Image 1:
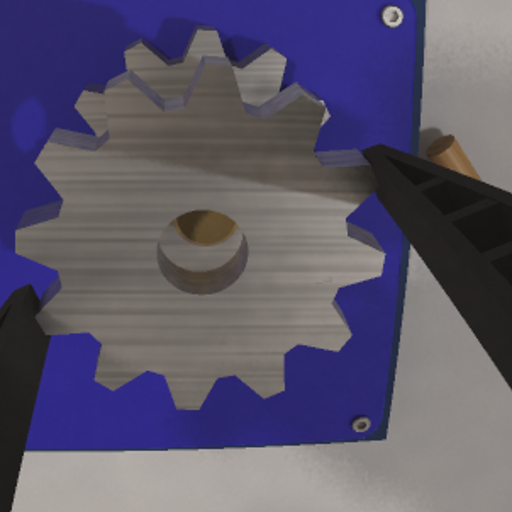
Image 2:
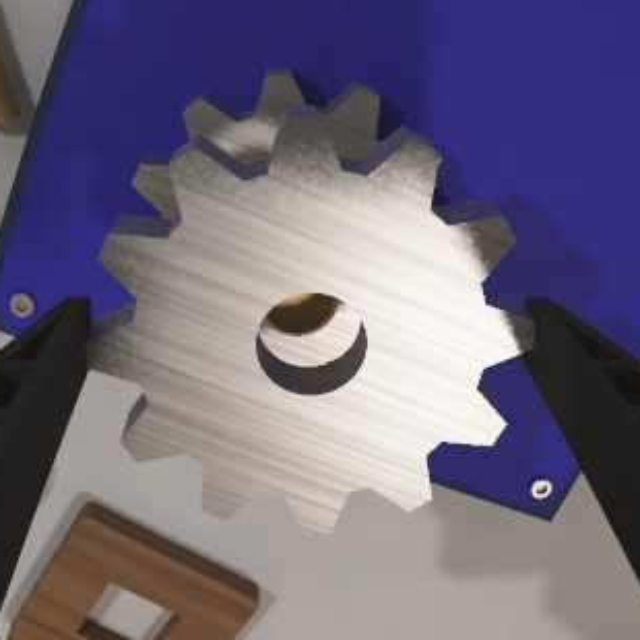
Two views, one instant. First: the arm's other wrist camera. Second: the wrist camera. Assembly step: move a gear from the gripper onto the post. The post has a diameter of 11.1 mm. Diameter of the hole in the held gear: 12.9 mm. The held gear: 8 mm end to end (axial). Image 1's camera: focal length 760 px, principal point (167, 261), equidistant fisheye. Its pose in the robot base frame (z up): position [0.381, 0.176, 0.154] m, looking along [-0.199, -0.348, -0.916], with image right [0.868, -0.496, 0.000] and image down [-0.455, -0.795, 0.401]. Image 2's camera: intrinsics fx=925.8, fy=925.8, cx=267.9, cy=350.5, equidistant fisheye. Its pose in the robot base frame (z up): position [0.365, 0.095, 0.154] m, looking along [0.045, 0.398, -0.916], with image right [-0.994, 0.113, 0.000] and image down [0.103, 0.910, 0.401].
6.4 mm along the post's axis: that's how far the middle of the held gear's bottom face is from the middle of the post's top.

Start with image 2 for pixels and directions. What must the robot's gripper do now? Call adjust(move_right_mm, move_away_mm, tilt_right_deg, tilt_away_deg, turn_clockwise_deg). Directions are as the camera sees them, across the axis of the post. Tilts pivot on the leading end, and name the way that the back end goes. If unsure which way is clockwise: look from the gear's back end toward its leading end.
adjust(-1.2, -0.4, 0, 0, 0)
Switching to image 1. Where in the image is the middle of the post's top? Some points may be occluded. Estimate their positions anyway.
(206, 215)
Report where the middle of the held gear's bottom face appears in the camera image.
(200, 232)
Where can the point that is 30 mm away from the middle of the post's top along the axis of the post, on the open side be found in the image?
(218, 301)
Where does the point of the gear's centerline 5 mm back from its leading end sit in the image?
(201, 244)
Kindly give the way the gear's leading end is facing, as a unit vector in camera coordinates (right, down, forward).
[0.00, -0.40, 0.92]
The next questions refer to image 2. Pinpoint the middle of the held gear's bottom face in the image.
(308, 319)
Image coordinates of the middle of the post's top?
(297, 299)
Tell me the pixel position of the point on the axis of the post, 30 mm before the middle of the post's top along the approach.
(305, 404)
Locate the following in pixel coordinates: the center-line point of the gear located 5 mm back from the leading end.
(310, 334)
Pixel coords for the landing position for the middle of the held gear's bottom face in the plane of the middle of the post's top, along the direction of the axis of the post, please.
(306, 301)
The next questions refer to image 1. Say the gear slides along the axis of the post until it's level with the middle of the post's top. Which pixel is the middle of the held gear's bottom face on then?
(198, 217)
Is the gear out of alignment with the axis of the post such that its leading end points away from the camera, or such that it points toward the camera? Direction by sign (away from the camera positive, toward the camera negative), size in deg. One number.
0.0
